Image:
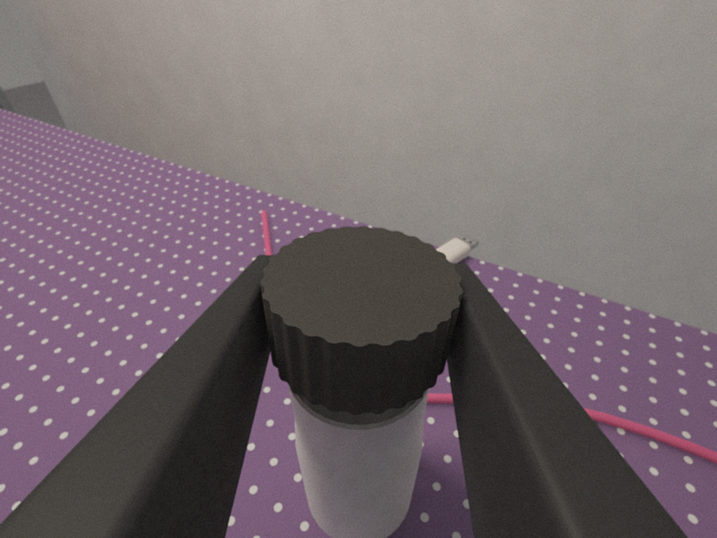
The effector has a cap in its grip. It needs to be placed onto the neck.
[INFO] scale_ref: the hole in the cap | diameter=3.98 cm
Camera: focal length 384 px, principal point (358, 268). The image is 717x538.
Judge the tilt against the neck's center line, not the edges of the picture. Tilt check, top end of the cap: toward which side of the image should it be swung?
Left
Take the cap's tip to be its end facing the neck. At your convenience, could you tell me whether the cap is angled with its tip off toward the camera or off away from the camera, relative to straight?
Toward
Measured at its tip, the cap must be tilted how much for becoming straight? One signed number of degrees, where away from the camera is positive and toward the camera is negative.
+5°
